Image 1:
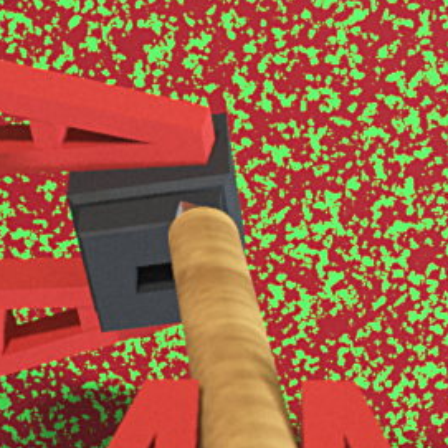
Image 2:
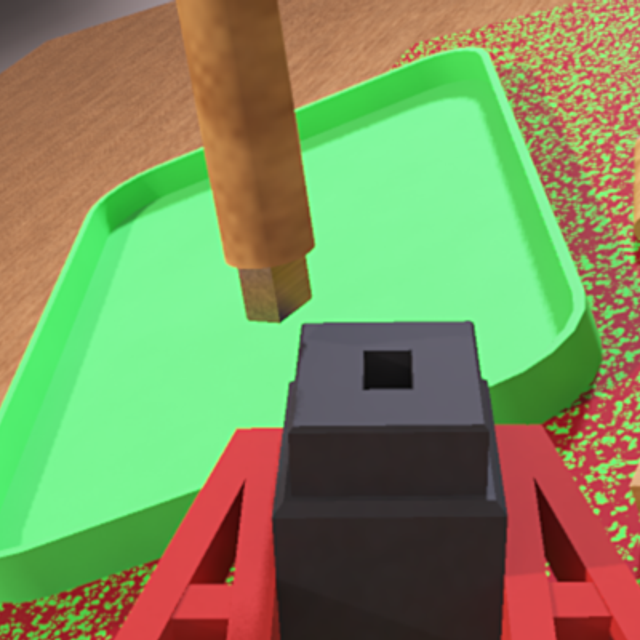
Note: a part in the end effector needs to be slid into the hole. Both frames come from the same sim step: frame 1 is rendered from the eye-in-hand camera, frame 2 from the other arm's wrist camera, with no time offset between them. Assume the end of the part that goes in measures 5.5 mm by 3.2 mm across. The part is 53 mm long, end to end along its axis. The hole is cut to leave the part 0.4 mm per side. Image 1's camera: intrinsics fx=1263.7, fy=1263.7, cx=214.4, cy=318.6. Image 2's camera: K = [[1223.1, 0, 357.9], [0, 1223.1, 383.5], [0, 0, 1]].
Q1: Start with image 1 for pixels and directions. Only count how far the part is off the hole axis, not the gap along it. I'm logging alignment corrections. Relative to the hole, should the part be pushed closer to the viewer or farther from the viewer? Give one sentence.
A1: It should be pushed farther from the viewer.
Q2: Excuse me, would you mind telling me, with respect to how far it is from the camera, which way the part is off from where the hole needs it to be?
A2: Too near the camera
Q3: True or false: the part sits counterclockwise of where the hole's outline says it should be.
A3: False.
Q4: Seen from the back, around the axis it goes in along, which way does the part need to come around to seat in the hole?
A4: Counterclockwise
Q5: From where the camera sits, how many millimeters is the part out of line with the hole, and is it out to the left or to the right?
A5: 4.7 mm, to the right
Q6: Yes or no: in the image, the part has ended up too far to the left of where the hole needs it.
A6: No
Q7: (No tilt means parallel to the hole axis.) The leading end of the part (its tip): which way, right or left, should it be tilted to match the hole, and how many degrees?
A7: Right, 5°
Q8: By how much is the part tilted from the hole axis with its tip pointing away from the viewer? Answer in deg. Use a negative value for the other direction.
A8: 7
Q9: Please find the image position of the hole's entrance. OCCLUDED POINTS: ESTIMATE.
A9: [159, 277]
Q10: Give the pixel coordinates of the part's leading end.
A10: [199, 218]
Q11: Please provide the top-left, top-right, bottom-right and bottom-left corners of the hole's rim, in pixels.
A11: [130, 267], [182, 260], [187, 287], [136, 293]
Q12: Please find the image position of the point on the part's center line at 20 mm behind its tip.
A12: [217, 300]
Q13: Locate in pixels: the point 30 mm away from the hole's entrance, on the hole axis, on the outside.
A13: [154, 443]
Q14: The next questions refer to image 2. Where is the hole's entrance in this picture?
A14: [387, 369]
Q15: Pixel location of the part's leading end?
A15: [280, 310]
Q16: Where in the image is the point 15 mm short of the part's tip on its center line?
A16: [250, 133]
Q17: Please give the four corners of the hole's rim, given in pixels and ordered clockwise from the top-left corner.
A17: [363, 350], [412, 349], [413, 389], [362, 390]
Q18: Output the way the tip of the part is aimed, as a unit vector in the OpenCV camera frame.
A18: [0.13, 0.90, 0.42]
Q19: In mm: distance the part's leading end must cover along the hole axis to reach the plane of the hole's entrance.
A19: 2.2 mm
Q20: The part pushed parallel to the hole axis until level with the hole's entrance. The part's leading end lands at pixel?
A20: [281, 333]
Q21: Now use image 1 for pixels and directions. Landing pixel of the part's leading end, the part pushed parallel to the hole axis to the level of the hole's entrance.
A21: [199, 208]
